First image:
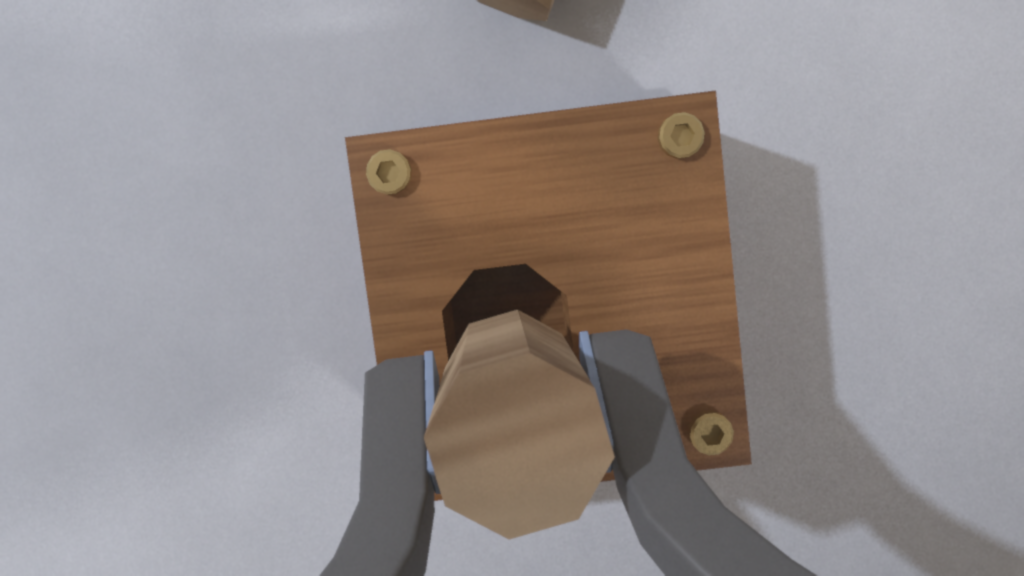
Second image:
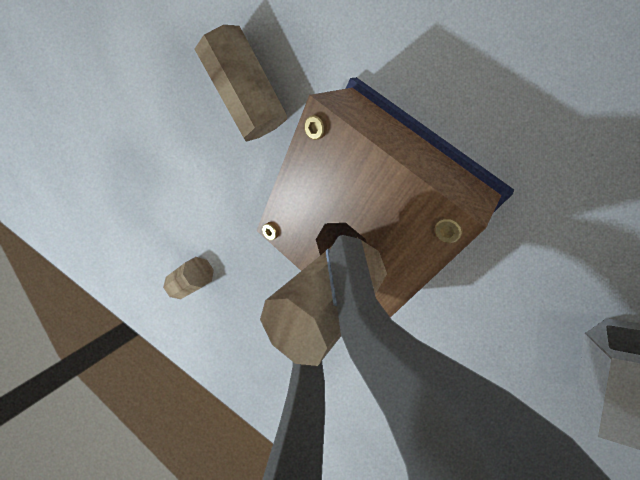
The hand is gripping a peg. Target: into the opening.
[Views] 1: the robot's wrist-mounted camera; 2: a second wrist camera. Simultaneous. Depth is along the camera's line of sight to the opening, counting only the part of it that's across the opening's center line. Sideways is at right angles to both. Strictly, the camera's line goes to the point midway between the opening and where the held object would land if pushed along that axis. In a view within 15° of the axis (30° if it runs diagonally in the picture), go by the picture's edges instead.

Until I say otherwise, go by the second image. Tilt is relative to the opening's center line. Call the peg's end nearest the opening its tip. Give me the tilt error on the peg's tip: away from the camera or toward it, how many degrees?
Away from the camera, 2°
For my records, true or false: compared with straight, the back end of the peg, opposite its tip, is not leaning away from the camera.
True
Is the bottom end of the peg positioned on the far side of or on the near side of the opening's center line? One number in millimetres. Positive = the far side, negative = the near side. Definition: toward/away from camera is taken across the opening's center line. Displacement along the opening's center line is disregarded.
-0.5
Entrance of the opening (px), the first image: (507, 329)
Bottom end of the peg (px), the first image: (510, 374)
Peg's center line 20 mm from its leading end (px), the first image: (515, 413)
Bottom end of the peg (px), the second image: (357, 265)
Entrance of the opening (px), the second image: (342, 250)
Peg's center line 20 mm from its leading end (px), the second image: (320, 303)
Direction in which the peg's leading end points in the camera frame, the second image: [0.53, -0.40, 0.75]
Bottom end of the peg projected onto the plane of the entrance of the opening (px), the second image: (358, 265)
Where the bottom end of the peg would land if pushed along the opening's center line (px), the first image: (510, 373)
